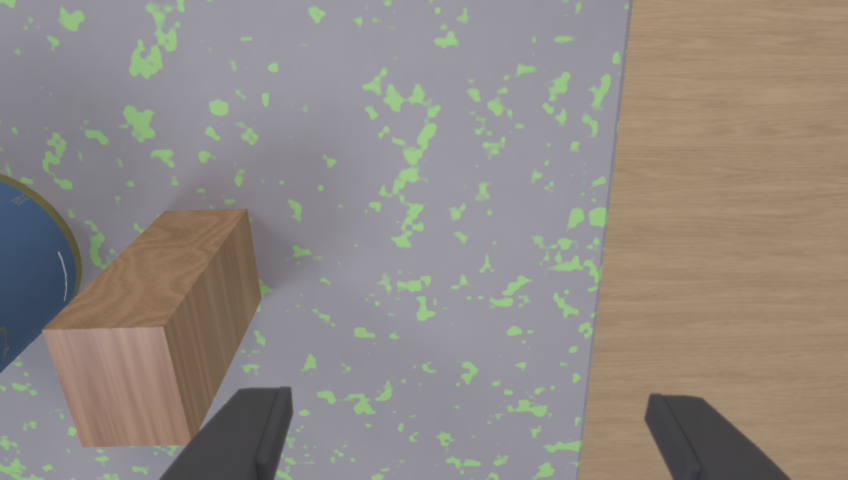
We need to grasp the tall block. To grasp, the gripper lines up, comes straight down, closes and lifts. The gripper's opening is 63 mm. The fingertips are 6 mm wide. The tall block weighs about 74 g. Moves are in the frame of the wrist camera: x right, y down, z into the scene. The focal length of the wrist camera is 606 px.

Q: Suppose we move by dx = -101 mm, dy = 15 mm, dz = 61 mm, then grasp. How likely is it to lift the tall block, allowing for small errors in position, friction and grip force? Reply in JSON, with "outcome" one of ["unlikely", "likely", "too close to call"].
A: {"outcome": "unlikely"}

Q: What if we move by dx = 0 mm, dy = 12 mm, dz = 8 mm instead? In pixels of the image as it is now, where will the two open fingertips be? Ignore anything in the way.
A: (301, 449) and (631, 454)

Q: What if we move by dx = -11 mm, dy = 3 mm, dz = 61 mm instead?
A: (301, 353) and (526, 357)
